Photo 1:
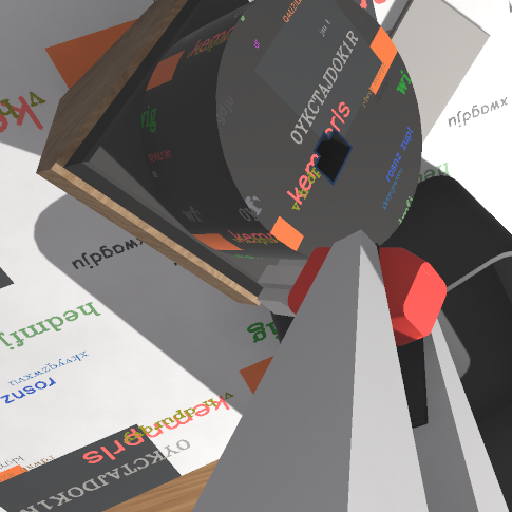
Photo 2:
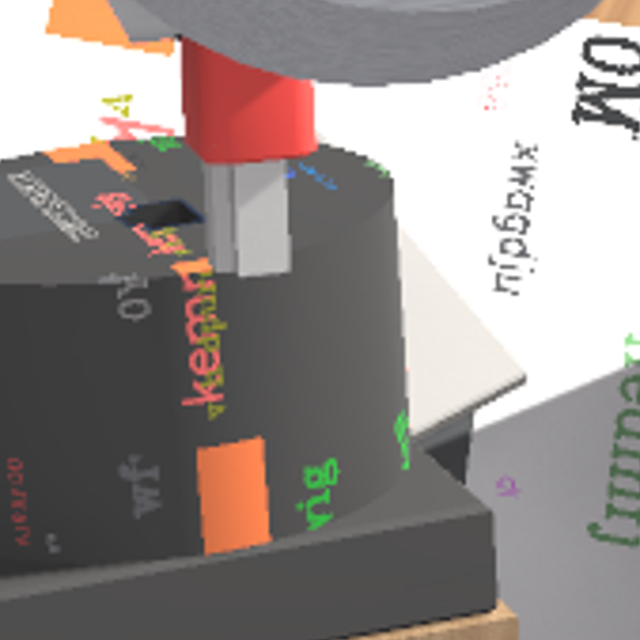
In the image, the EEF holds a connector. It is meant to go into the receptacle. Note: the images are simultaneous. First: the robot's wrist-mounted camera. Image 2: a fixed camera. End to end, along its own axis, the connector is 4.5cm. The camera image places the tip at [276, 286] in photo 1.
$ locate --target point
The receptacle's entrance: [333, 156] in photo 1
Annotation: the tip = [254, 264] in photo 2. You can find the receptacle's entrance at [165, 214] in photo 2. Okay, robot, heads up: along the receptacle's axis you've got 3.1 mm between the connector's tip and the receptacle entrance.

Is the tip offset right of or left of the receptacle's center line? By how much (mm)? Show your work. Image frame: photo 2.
Tip at [254, 264], receptacle at [165, 214]
Gap along the axis ≈ 3.1 mm
Pushed straight in, it lands at [256, 287]
Its miss has a component of 84.2 px right
Scale that way ≈ 7.58 px/mm
Offset = 84.2 / 7.58 = 11.1 mm
=> 11.1 mm right

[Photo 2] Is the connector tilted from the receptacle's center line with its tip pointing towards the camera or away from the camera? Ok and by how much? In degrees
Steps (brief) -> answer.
Tip at [254, 264]
20 mm back along its center line: [247, 109]
If it were straight, that would be at [242, 111]
The difference has a component of 1.2 px away from the camera
At about 1.95 px/mm, that's 1.2 / 1.95 = 0.6 mm
Its tail end leans asin(0.6 / 20) = 2° that way, so its tip points towards the camera
=> 2 degrees towards

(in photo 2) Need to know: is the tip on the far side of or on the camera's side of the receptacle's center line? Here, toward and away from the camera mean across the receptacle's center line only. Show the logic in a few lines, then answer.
Photo 2: tip at [254, 264], receptacle at [165, 214]
Photo 1: tip at [276, 286], receptacle at [333, 156]
Let g be the gap along the axis, d the offset away from photo 2's camera, and s the offset to the right in photo 2
s ≈ 11.1 mm
In photo 2 it looks -7.4 mm out along the axis: 0.96 g + 0.27 d = -7.4
In photo 1 it looks 28.5 mm across the axis (down is positive): -0.48 d + 0.87 s = 28.5
Solving: g = 3.3 mm, d = -39.3 mm
=> camera's side
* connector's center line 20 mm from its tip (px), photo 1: [334, 291]
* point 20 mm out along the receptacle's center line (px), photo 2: [153, 71]
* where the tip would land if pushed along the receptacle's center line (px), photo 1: [269, 285]
